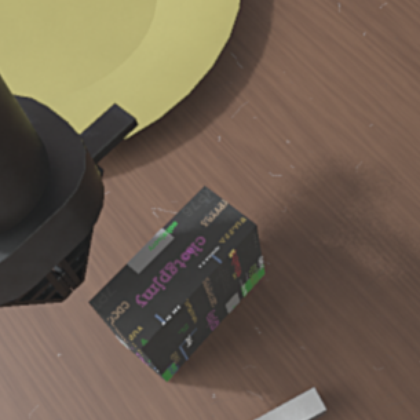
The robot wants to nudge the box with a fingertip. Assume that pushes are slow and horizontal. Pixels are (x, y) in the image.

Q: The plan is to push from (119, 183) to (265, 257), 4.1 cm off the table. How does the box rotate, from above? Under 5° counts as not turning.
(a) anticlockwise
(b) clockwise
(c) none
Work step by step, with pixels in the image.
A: In the image, it goes mostly right.
The center of mass is at (185, 286). Projected to the push's height, it's at (181, 279).
The push's line passes above the center of mass.
Pushing right, above the center of mass, turns it clockwise.
Answer: b
